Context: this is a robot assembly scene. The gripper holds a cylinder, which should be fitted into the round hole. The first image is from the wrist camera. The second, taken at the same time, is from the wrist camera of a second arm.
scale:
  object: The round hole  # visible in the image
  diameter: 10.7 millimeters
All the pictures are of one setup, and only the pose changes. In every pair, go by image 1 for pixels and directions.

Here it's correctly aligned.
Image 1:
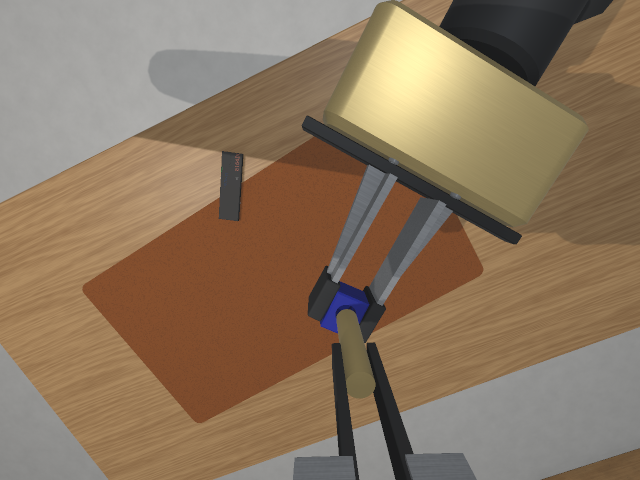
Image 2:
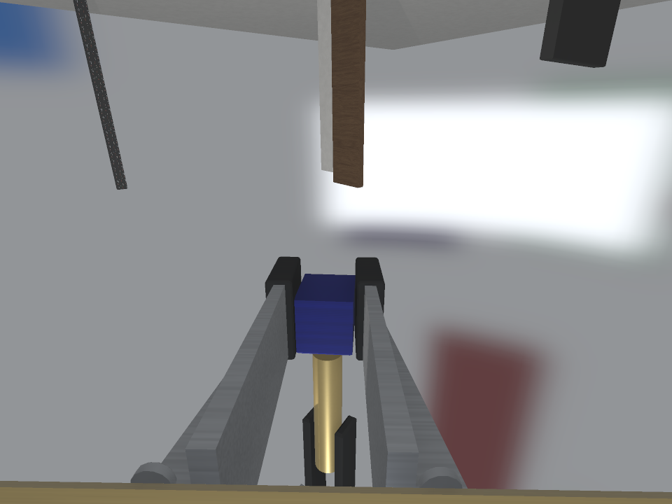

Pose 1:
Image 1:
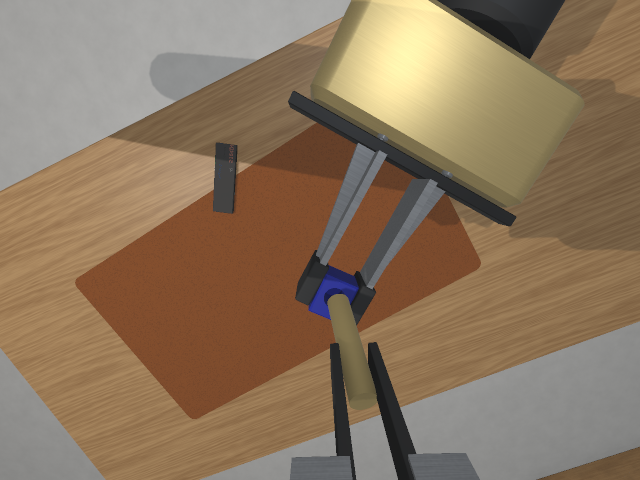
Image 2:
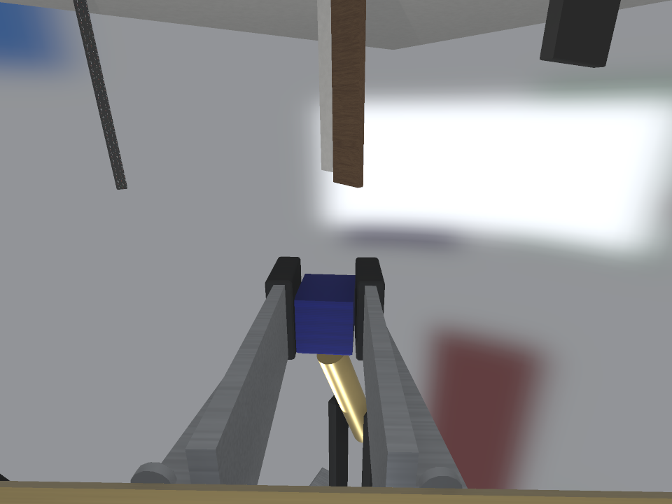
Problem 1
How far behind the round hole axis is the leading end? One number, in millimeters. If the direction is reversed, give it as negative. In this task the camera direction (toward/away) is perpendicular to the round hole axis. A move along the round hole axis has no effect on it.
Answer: 0.3

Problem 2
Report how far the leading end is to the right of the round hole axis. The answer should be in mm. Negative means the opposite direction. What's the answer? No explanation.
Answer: 1.4

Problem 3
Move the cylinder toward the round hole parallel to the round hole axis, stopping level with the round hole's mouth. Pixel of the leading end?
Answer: (337, 298)

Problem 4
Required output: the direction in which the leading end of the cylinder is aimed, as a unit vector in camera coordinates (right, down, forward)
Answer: [-0.13, -0.54, 0.83]

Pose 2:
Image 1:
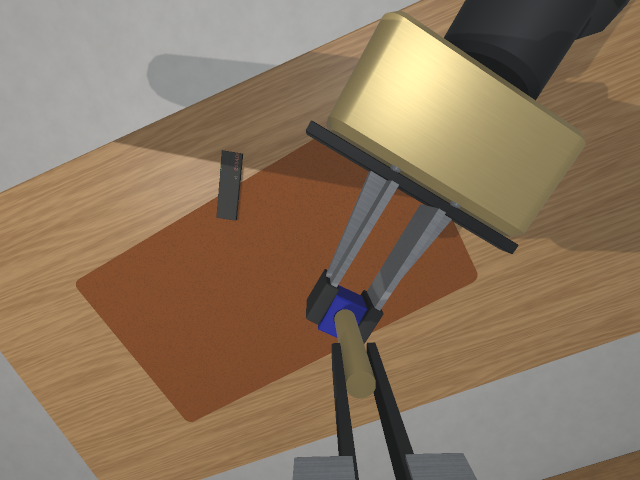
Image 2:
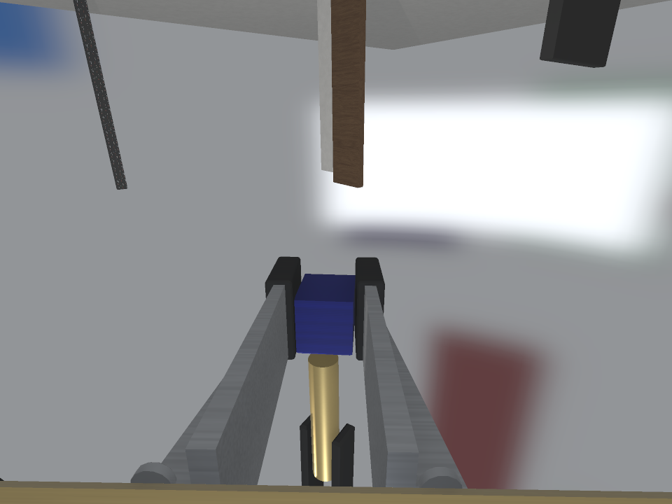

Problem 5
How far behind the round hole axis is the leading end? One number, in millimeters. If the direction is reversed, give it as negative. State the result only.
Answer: -2.5

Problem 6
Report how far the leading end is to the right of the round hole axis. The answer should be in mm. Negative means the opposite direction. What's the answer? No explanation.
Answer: 0.5

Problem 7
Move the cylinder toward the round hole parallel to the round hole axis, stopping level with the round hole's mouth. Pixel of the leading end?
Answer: (343, 313)

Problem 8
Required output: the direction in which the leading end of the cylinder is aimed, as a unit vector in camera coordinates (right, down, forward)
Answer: [-0.03, -0.21, 0.98]

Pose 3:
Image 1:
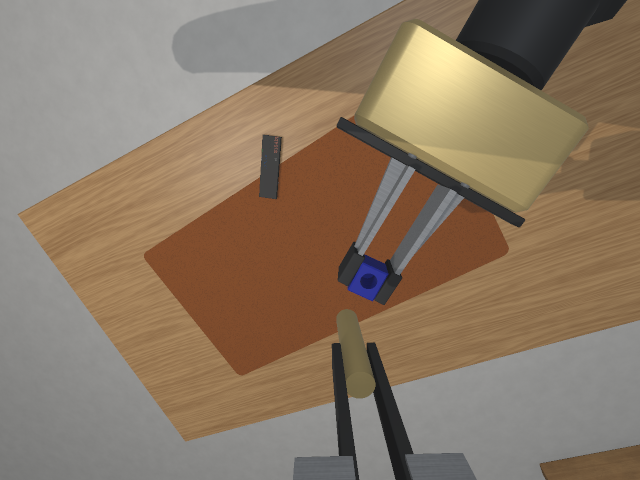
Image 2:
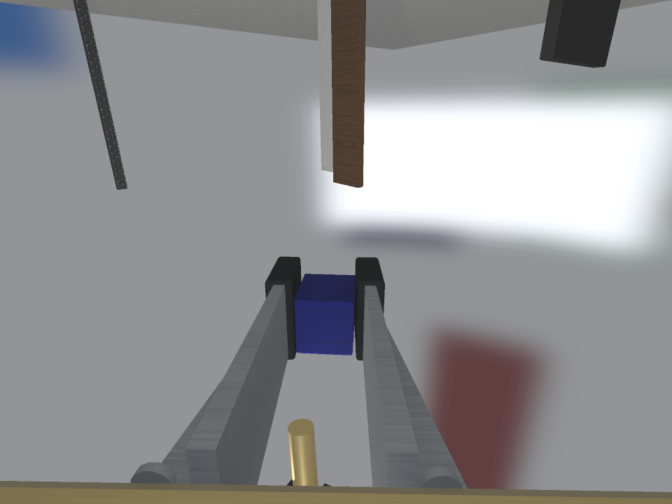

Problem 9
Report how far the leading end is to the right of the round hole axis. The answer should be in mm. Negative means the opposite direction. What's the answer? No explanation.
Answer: -13.3

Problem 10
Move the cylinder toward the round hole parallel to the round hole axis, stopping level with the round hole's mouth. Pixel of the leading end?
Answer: (347, 282)

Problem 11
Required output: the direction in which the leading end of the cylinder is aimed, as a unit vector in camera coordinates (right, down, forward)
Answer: [-0.01, -0.21, 0.98]

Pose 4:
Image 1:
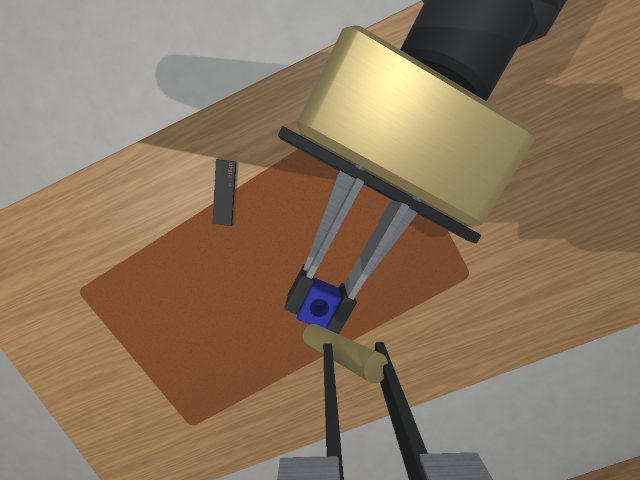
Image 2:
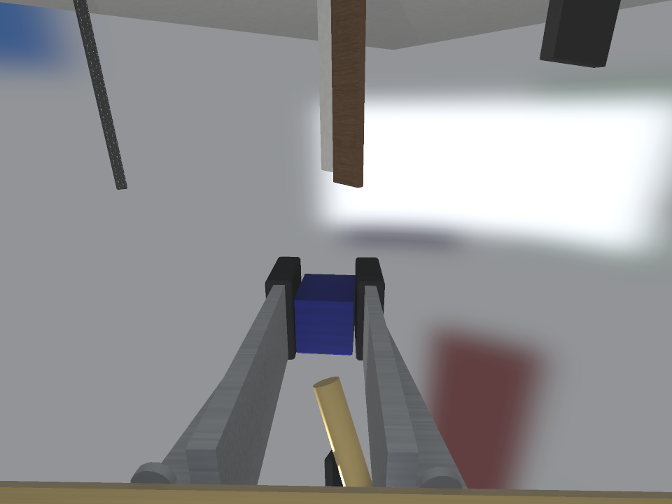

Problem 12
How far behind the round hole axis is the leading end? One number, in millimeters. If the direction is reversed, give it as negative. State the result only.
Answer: 4.7

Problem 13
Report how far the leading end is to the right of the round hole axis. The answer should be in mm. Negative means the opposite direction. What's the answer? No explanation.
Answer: -3.4

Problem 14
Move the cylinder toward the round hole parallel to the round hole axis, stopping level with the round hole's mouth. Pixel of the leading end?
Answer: (313, 315)

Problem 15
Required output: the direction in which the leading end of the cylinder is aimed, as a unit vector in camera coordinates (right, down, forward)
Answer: [-0.46, 0.03, 0.88]
